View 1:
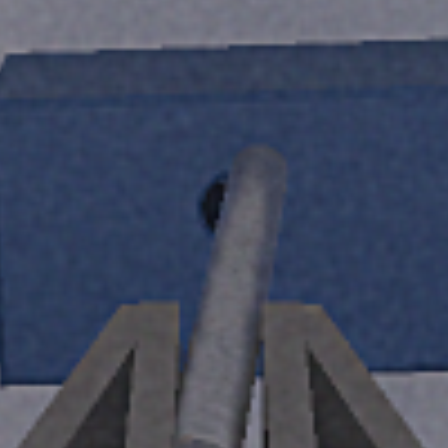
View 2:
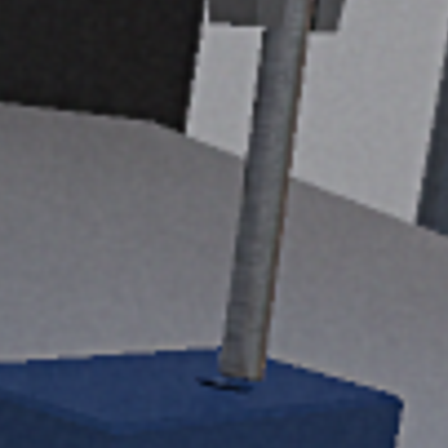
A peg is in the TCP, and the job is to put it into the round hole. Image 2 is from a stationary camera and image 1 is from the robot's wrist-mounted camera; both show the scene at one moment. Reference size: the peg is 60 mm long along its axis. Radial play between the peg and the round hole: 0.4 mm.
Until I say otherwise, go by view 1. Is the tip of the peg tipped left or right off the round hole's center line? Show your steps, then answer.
Tip at (259, 171)
50 mm back along its center line: (212, 408)
If it were straight, that would be at (271, 332)
The difference has a component of 58.7 px left
At about 16.9 px/mm, that's 58.7 / 16.9 = 3.5 mm
Its back end leans asin(3.5 / 50) = 4° that way, so its tip points right
So: Right
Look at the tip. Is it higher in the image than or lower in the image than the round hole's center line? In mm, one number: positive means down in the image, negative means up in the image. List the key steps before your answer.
Tip at (259, 171), round hole at (235, 208)
Gap along the axis ≈ 1.4 mm
Pushed straight in, it lands at (259, 168)
Its miss has a component of 40.5 px up in the image
Scale that way ≈ 12.7 px/mm
Offset = 40.5 / 12.7 = 3.2 mm
So: -3.2
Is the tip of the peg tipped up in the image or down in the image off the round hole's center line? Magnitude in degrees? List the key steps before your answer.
Tip at (259, 171)
50 mm back along its center line: (212, 408)
If it were straight, that would be at (271, 332)
The difference has a component of 77.8 px down in the image
At about 16.34 px/mm, that's 77.8 / 16.34 = 4.8 mm
Its back end leans asin(4.8 / 50) = 6° that way, so its tip points up in the image
So: Up, 6°
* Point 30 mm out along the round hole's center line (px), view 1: (238, 299)
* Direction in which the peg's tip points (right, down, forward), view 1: [0.07, -0.31, 0.95]
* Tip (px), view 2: (240, 378)
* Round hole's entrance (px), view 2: (224, 384)
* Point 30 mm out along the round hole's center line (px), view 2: (274, 79)
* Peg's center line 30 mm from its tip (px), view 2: (281, 68)
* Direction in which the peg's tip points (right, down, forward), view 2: [-0.13, 0.99, 0.10]
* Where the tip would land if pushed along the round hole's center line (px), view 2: (238, 393)
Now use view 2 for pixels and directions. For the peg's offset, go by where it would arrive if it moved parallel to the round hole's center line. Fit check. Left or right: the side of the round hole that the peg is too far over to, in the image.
Right
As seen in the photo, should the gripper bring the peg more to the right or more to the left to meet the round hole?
It should bring it more to the left.
